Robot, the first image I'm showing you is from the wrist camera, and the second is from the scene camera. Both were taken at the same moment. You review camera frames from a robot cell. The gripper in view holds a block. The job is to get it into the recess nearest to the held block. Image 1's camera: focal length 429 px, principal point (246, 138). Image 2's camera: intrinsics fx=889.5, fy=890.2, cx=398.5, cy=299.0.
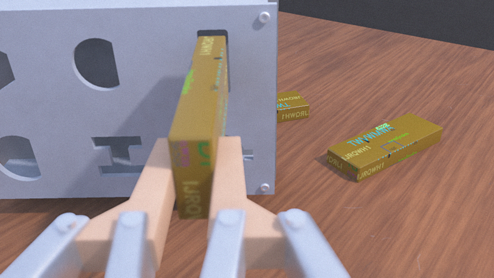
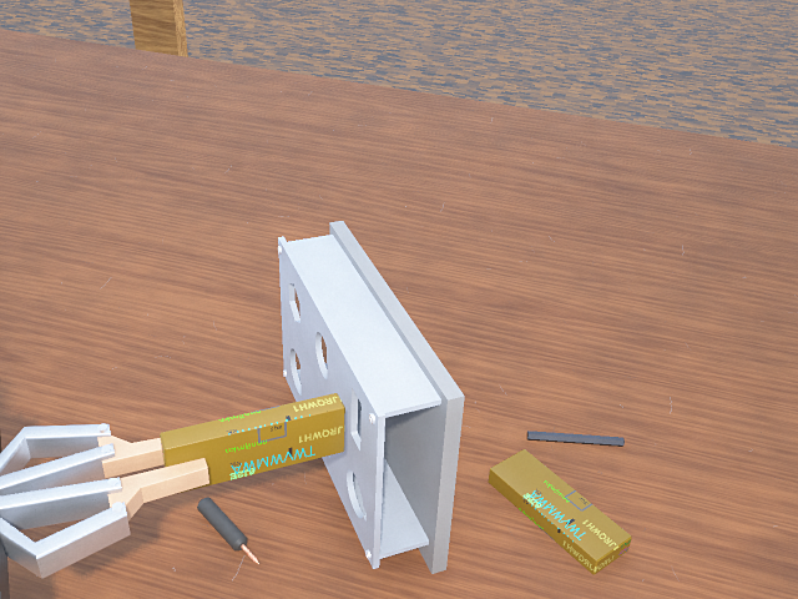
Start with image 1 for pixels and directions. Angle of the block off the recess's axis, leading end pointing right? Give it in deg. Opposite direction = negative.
0
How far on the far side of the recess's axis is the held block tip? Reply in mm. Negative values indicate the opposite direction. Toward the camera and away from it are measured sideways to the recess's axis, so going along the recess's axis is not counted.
-1.1
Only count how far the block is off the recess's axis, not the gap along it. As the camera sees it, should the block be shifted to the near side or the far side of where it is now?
the far side
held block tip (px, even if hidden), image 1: (213, 67)
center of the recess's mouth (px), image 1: (214, 62)
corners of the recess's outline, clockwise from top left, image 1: (196, 30), (227, 29), (230, 93), (201, 93)
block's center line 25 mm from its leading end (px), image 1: (209, 90)
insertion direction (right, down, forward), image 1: [0.00, -0.52, 0.85]
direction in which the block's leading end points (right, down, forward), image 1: [0.00, -0.52, 0.85]
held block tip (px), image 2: (341, 422)
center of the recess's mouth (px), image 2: (356, 419)
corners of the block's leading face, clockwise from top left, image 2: (338, 393), (345, 407), (344, 450), (338, 436)
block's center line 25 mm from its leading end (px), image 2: (292, 434)
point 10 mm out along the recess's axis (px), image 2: (336, 424)
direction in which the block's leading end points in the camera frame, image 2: [0.93, -0.18, 0.33]
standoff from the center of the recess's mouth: 7.7 mm
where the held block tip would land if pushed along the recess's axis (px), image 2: (356, 418)
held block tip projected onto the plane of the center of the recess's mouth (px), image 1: (215, 60)
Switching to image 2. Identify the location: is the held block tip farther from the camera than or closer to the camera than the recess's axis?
closer
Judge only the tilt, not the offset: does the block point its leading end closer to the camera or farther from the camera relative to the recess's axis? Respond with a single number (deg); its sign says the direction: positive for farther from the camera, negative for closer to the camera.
0
